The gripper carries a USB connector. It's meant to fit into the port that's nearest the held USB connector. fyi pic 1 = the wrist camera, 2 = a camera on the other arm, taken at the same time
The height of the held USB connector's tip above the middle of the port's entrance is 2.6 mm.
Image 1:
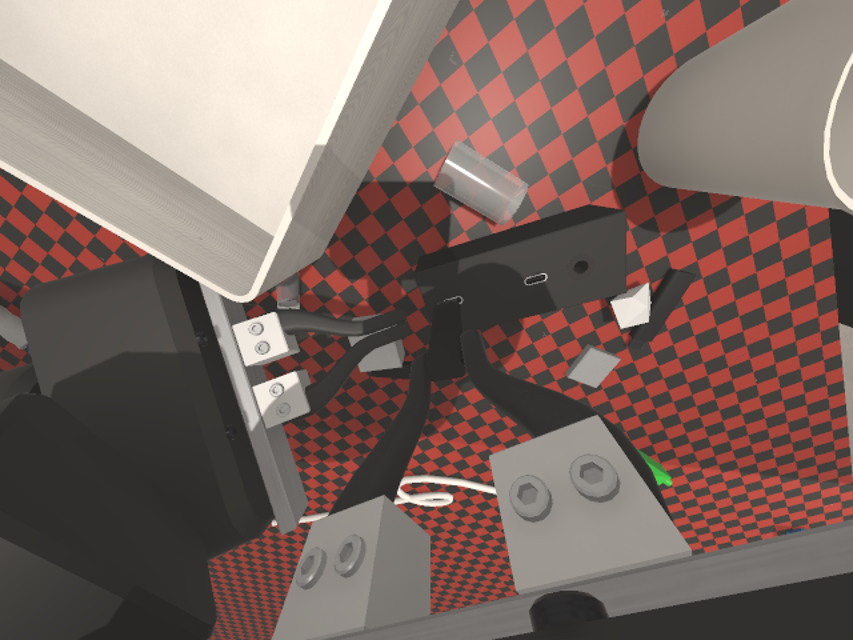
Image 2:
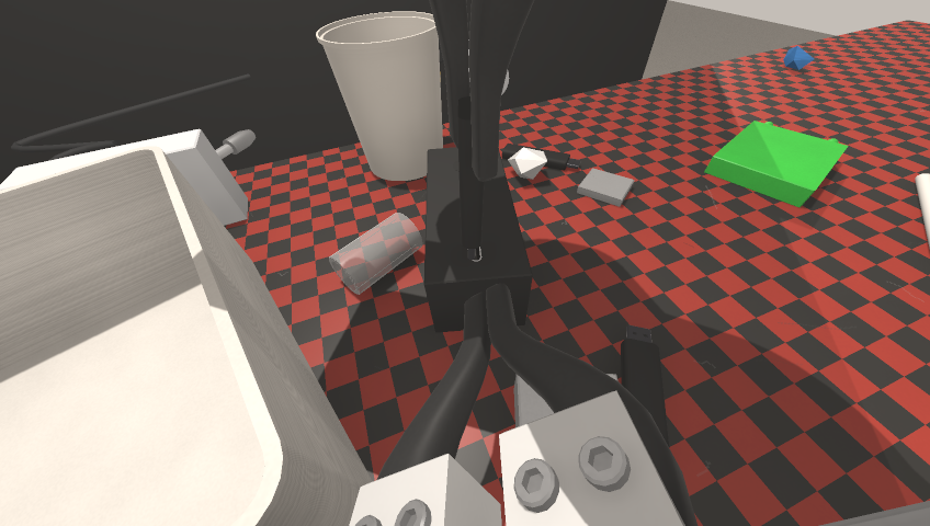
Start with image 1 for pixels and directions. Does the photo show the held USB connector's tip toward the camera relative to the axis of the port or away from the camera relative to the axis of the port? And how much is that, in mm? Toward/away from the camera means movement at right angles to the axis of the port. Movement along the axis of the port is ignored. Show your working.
Image 1: leading end at [447, 302], port at [452, 301]
Image 2: leading end at [471, 250], port at [475, 251]
Let g be the gap along the axis, d the offset away from image 1's camera, and s the offset to the right in image 1
s ≈ -2.5 mm
In image 1 it looks 0.0 mm out along the axis: 0.39 g + 0.92 d + 0.02 s = 0.0
In image 2 it looks 0.2 mm out along the axis: 0.69 g - 0.12 d + 0.71 s = 0.2
Solving: g = 2.7 mm, d = -1.1 mm
Final answer: toward, 1.1 mm
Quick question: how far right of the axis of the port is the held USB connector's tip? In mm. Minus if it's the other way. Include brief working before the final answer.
Leading end at [447, 302], port at [452, 301]
Gap along the axis ≈ 2.6 mm
Pushed straight in, it lands at [446, 300]
Its miss has a component of 5.4 px left
Scale that way ≈ 2.21 px/mm
Offset = 5.4 / 2.21 = 2.4 mm
Final answer: -2.4
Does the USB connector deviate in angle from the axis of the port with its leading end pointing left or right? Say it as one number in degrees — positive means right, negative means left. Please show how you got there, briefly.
Leading end at [447, 302]
30 mm back along its center line: [446, 339]
If it were straight, that would be at [448, 335]
The difference has a component of 1.8 px left
At about 2.86 px/mm, that's 1.8 / 2.86 = 0.6 mm
Its tail end leans asin(0.6 / 30) = 1° that way, so its leading end points right
Final answer: 1
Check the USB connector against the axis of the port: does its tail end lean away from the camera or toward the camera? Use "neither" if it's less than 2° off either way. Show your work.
If it were straight, the USB connector would be seen about 23° from end-on
It's seen about 26° from end-on
Its tail end leans 26 - 23 = 3° away from the camera, so its leading end points toward the camera
Final answer: away
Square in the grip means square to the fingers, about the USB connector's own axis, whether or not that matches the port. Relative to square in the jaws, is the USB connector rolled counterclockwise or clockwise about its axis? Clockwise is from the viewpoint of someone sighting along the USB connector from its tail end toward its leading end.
clockwise
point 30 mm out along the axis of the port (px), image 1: [454, 334]
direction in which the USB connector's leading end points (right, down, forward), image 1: [0.07, -0.49, 0.87]
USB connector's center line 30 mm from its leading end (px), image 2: [471, 174]
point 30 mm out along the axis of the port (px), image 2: [472, 176]
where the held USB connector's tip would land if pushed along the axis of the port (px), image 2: [471, 256]
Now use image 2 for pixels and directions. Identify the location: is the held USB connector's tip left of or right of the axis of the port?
left
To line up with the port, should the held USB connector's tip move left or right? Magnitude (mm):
right, 1.4 mm
